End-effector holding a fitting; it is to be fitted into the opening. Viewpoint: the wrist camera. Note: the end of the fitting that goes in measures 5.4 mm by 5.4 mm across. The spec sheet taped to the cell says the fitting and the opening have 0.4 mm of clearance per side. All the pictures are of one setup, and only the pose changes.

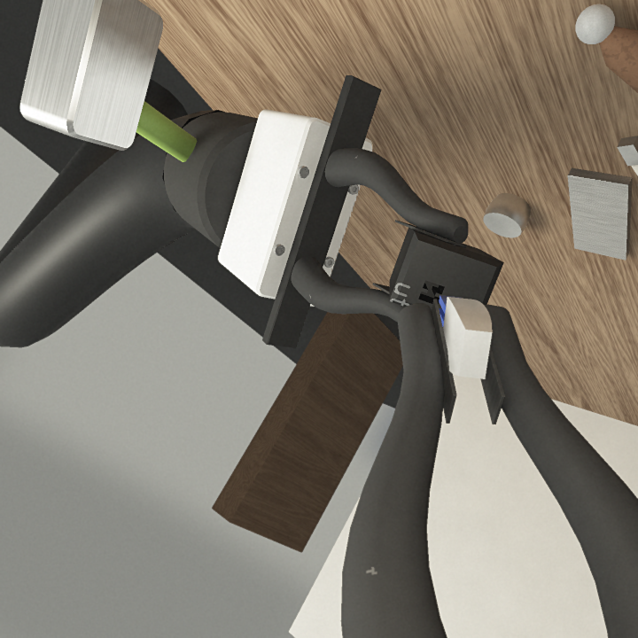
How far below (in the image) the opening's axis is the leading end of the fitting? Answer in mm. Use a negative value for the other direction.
-0.4

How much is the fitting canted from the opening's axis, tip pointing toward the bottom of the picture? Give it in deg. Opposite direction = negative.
0

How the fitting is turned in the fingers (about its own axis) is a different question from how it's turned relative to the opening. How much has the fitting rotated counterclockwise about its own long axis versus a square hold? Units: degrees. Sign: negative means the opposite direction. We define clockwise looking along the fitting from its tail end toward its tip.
-4

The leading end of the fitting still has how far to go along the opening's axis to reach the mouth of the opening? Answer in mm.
Hard to tell from nearly end-on: probably 9 to 28 mm. A side view would help.

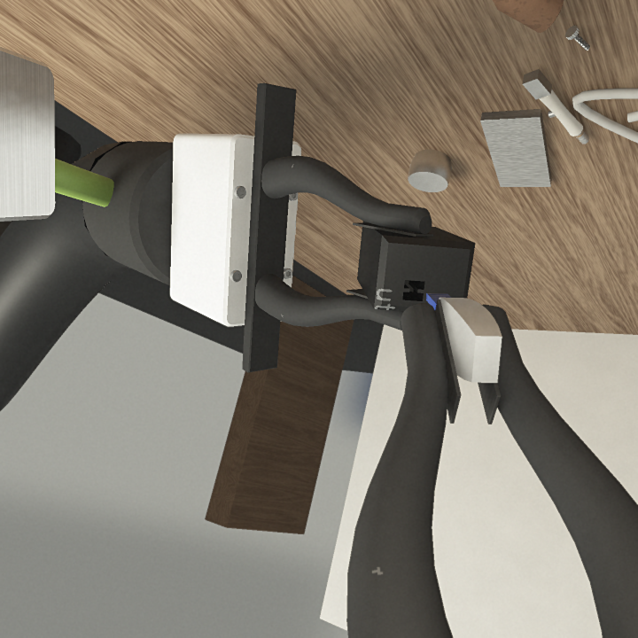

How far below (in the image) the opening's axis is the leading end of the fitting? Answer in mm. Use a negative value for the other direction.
-1.2

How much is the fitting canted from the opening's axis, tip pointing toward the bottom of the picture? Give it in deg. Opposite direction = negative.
1

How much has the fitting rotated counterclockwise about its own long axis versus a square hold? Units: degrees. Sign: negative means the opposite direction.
0

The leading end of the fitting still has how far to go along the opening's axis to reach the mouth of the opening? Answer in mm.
23.0 mm

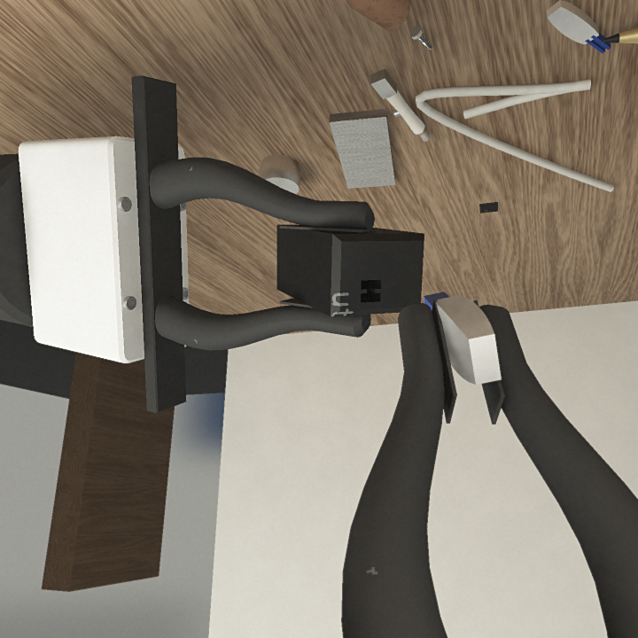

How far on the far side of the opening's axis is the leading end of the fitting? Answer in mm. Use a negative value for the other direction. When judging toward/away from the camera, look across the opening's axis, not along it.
11.7

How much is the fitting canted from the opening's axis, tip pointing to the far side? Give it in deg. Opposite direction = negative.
20

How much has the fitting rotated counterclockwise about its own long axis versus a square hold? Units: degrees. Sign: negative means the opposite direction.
13

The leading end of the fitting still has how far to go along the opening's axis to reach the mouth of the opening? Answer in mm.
14.1 mm

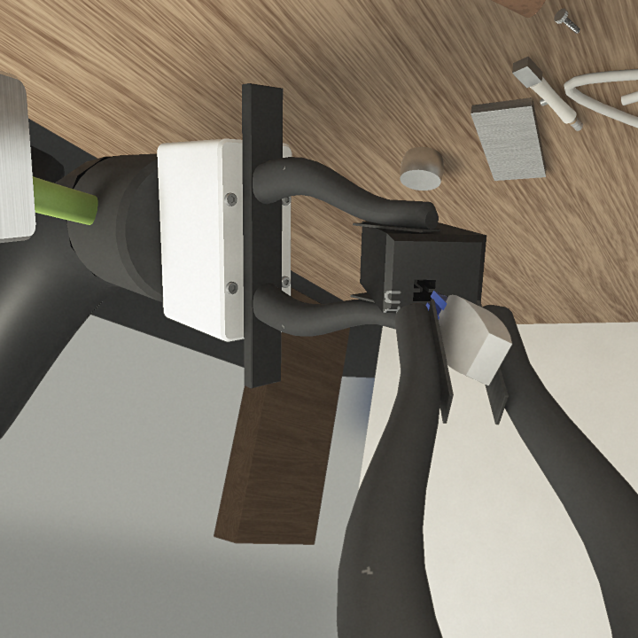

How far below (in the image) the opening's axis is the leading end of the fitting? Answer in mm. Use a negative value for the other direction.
1.4

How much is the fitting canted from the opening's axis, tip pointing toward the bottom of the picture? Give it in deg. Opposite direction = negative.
0

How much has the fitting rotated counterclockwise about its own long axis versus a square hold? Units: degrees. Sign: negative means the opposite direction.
-24

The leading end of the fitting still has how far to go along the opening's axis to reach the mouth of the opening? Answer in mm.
11.4 mm

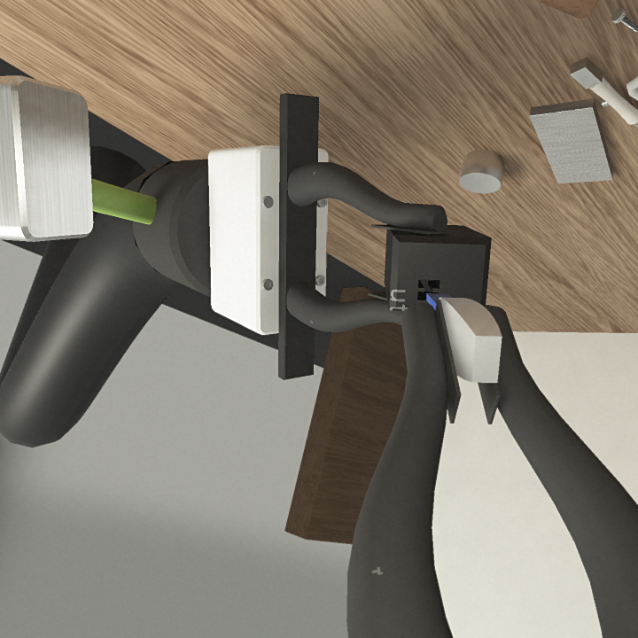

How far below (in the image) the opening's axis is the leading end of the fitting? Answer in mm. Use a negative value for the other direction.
0.2

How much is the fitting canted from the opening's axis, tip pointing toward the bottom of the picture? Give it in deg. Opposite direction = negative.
0

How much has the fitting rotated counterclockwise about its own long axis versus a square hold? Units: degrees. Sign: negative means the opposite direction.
0

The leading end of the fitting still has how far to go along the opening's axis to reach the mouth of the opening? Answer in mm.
Hard to tell from nearly end-on: probably 4 to 22 mm. A side view would help.

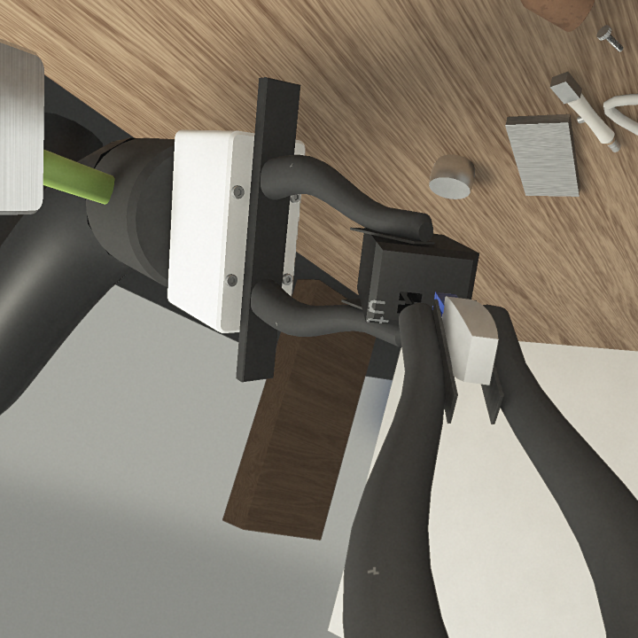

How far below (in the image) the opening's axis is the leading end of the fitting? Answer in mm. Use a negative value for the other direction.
-1.6

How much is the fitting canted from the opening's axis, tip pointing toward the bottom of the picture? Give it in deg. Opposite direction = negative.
0

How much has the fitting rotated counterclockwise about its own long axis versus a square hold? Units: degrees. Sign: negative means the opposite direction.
-5

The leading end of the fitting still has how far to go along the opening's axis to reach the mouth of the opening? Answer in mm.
Hard to tell from nearly end-on: probably 0 to 11 mm. A side view would help.

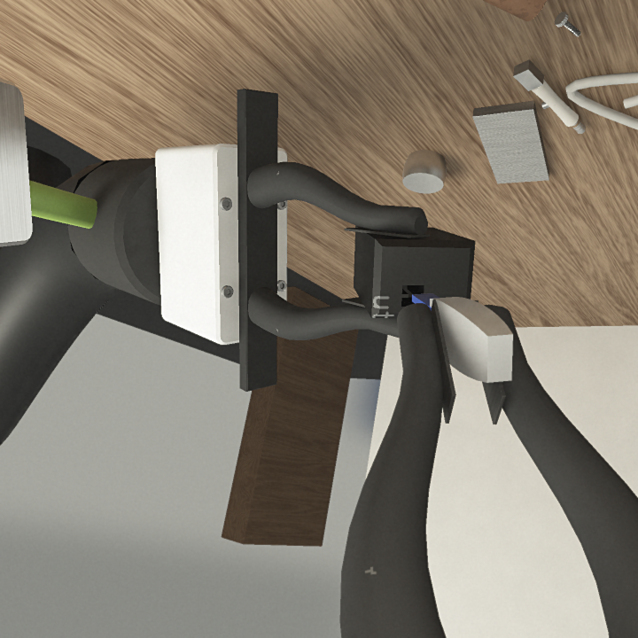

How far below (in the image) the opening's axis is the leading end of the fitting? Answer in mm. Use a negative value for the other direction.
-0.1

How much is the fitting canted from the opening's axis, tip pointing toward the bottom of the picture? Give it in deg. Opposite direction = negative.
0

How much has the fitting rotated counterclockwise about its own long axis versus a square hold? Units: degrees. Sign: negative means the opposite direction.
4

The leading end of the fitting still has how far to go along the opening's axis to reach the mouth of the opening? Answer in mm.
11.5 mm

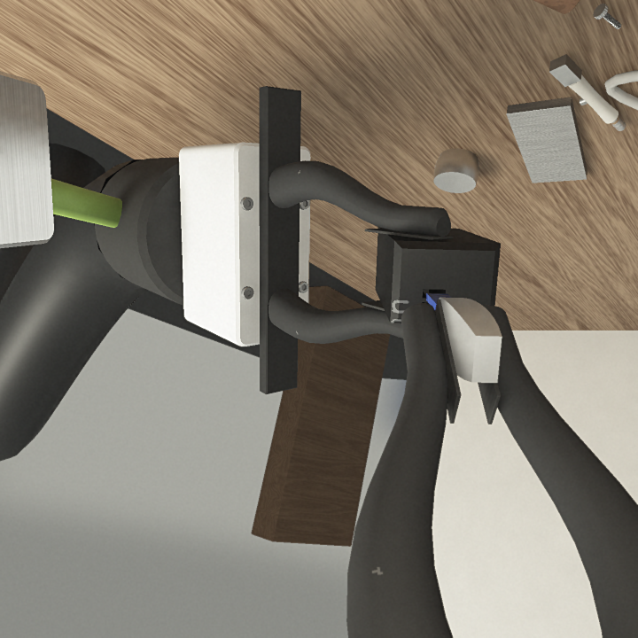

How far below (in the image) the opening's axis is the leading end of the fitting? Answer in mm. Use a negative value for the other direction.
0.0

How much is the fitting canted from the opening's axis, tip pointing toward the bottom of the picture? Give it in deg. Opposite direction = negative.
0

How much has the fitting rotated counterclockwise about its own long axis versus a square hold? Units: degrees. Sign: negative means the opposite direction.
0

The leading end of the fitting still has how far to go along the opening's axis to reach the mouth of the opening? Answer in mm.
4.1 mm
